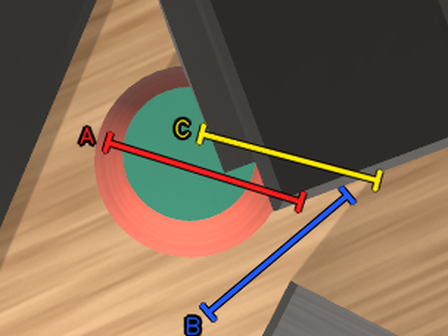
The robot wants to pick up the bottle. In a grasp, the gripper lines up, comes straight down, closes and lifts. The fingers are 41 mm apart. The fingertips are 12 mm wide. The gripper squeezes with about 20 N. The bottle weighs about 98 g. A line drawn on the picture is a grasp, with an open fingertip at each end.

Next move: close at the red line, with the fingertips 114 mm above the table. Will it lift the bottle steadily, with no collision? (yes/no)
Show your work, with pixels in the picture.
Open fingertips: [107, 142] and [300, 201]
Way in: clear.
Between the pads: nothing. They close 8 mm short of it.
Answer: no
